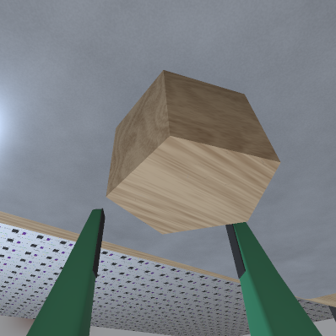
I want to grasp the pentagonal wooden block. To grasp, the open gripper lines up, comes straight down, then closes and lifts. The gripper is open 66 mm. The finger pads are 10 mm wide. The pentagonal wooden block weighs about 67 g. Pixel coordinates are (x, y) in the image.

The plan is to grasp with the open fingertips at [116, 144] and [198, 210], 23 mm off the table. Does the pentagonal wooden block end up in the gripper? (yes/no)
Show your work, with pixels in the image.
Way in: clear.
The fingers overlap it by 18 mm from their tips.
Width at the pads: 48 mm
Once gripped, the pads press on it about 20° from head-on.
Weight: about 67 g
Center of mass: [185, 157], 17 mm horizontally from the middle of where it's gripped
The pads can hold that.
Answer: yes
